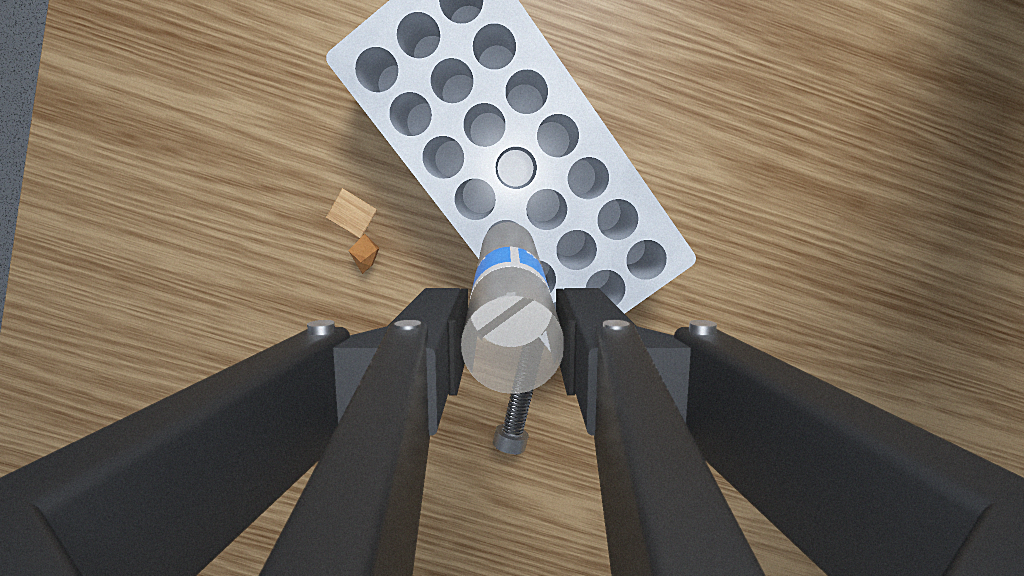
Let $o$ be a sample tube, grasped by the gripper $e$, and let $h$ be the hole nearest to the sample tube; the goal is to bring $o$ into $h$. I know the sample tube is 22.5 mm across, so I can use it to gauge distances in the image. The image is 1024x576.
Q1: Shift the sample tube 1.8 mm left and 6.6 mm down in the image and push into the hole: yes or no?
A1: No. Tilt the sample tube's rear end 2.4° up in the image, pivoting on its tip. Then make that move, and slide it straight in.
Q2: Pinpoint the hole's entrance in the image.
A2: x=506, y=240
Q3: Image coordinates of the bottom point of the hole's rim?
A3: x=506, y=260
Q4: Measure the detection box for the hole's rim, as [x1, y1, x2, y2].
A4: [485, 219, 526, 260]
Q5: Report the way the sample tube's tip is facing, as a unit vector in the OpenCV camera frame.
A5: [-0.01, -0.24, 0.97]
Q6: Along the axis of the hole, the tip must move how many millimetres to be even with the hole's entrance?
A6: Can't tell exactly when looking along the axis: about 59 to 93 mm. A side view would help.
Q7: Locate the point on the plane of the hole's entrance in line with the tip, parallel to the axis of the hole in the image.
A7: x=509, y=228
